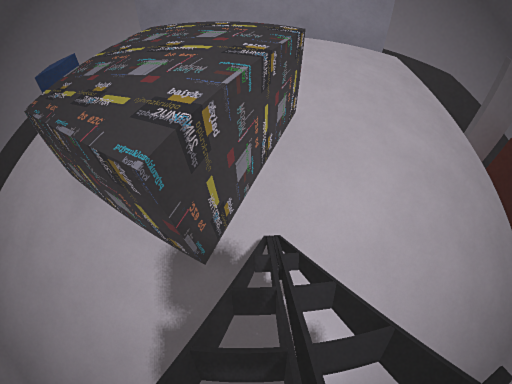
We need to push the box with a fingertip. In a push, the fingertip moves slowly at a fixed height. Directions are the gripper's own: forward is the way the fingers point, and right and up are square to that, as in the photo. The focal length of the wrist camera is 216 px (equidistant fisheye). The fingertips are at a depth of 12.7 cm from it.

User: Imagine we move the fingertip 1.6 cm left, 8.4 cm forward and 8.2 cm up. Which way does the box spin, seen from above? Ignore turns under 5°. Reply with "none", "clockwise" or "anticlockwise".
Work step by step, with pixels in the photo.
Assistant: The push goes from (271, 239) to (245, 119).
In the photo, it goes mostly up.
The center of mass is at (160, 99). Projected to the push's height, it's at (170, 128).
The push's line passes right of the center of mass.
Pushing up, right of the center of mass, turns it counterclockwise.
Answer: anticlockwise

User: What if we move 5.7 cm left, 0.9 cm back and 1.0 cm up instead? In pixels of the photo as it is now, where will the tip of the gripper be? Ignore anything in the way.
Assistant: (173, 230)

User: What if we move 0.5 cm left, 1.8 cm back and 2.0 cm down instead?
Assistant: (265, 285)

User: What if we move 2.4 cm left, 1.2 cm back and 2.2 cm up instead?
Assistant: (226, 210)

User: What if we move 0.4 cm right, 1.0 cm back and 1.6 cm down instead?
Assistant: (279, 270)
